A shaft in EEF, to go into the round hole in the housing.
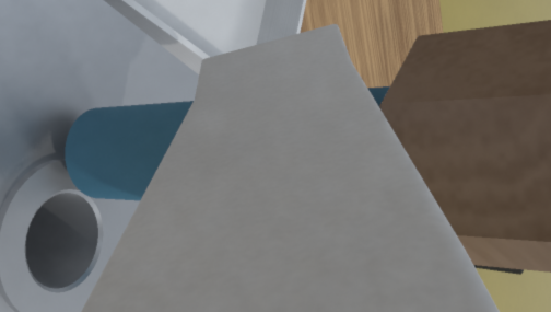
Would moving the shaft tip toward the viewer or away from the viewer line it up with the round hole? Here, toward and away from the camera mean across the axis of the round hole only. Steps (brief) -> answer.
Tip at (100, 153), round hole at (66, 240)
Gap along the axis ≈ 4.5 mm
Pushed straight in, it lands at (87, 152)
Its miss has a component of 7.3 px away from the viewer
Scale that way ≈ 3.2 px/mm
Offset = 7.3 / 3.2 = 2.3 mm
Final answer: toward
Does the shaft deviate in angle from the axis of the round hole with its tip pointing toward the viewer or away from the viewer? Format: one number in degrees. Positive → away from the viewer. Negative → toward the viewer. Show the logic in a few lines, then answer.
If it were straight, the shaft would be seen about 44° from end-on
It's seen about 42° from end-on
Its rear end leans 44 - 42 = 2° toward the viewer, so its tip points away from the viewer
Final answer: +2
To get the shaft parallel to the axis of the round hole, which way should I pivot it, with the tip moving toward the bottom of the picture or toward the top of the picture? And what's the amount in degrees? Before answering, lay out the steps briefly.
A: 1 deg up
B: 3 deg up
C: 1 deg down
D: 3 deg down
Tip at (100, 153)
50 mm back along its center line: (284, 151)
If it were straight, that would be at (289, 166)
The difference has a component of 13.5 px toward the top of the picture
At about 5.39 px/mm, that's 13.5 / 5.39 = 2.5 mm
Its rear end leans asin(2.5 / 50) = 3° that way, so its tip points toward the bottom of the picture
Final answer: B
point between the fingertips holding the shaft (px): (296, 141)
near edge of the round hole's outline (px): (28, 238)
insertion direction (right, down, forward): [-0.79, -0.02, 0.61]
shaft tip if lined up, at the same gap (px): (79, 243)
